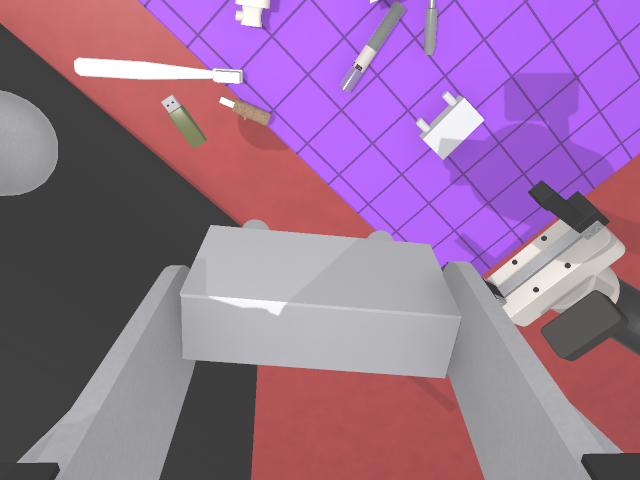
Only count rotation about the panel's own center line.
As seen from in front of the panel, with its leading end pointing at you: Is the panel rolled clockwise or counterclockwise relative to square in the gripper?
counterclockwise
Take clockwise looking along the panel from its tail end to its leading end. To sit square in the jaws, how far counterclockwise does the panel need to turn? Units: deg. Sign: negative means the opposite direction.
6
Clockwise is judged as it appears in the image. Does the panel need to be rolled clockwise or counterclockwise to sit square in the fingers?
counterclockwise
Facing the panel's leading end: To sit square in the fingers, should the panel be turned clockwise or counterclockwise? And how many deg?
6° clockwise
